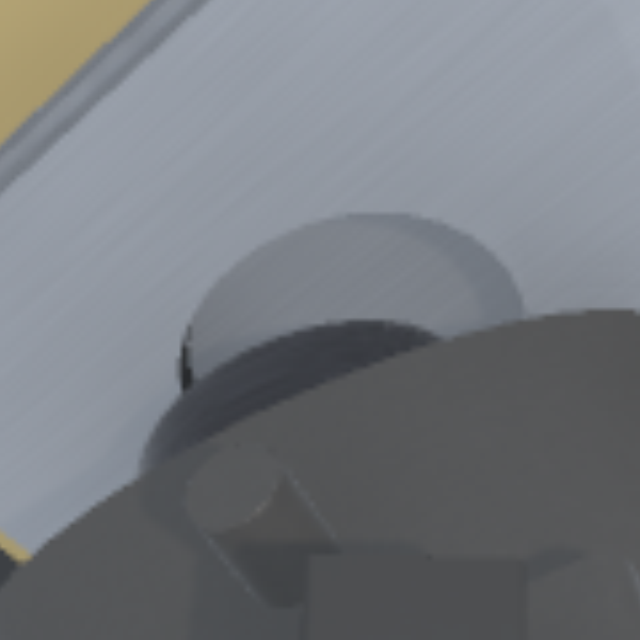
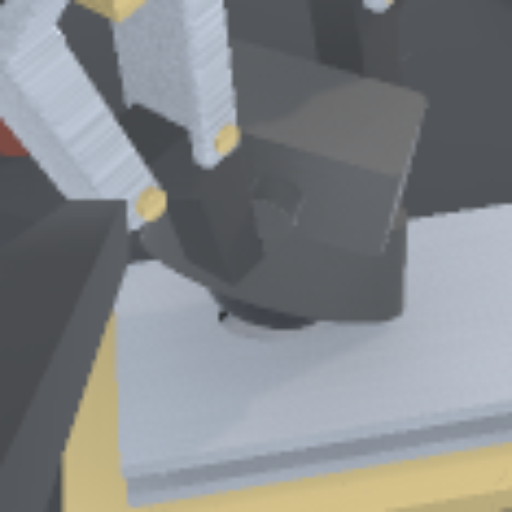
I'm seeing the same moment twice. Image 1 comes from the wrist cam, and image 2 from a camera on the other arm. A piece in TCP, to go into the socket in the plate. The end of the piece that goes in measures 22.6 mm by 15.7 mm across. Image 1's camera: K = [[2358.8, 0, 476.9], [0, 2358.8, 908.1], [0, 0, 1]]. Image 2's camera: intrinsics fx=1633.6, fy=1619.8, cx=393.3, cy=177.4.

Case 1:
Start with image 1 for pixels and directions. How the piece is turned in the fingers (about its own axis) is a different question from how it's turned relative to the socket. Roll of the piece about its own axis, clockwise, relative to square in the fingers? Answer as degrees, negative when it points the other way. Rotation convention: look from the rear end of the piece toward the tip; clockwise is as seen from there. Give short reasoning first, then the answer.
Across its tip, its midline runs from (155, 496) to (454, 354)
Square in the fingers, that would run from (133, 450) to (468, 402)
So it's rolled about 23° counterclockwise
Final answer: -23
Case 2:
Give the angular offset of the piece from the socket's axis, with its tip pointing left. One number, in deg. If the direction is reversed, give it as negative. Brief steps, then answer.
Tip at (302, 426)
10 mm back along its center line: (328, 541)
If it were straight, that would be at (270, 537)
The difference has a component of 57.2 px right
At about 16.73 px/mm, that's 57.2 / 16.73 = 3.4 mm
Its rear end leans asin(3.4 / 10) = 20° that way, so its tip points left
Final answer: 20
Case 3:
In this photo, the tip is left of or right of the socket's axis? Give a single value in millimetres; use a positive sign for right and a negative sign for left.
-1.6
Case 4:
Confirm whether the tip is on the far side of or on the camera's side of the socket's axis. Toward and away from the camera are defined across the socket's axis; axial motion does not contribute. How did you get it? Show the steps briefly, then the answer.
Image 1: tip at (302, 426), socket at (348, 358)
Image 2: tip at (267, 294), socket at (290, 306)
Let g be the gap along the axis, d the offset away from image 1's camera, and s the offset to the right in image 1
s ≈ -1.6 mm
In image 1 it looks 4.8 mm out along the axis: 0.66 g + 0.75 d + 0.01 s = 4.8
In image 2 it looks 2.7 mm out along the axis: 0.81 g - 0.31 d - 0.5 s = 2.7
Solving: g = 3.6 mm, d = 3.3 mm
Final answer: Far side
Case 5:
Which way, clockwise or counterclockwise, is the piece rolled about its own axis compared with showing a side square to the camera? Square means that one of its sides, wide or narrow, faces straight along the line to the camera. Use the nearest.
Counterclockwise
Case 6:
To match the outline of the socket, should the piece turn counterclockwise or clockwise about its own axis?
Counterclockwise
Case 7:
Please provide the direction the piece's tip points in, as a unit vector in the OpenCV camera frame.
[-0.20, -0.81, 0.55]
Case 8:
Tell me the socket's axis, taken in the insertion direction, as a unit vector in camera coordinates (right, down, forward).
[0.15, -0.79, 0.60]
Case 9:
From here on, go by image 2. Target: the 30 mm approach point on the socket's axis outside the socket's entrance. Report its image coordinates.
(269, 163)
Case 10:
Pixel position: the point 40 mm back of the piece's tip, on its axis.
(297, 135)
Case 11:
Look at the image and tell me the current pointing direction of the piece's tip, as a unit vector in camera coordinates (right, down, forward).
[-0.17, 0.68, 0.71]
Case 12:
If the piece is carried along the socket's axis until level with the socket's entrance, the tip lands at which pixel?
(270, 310)
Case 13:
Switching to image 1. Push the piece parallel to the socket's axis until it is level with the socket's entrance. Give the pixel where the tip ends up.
(313, 388)
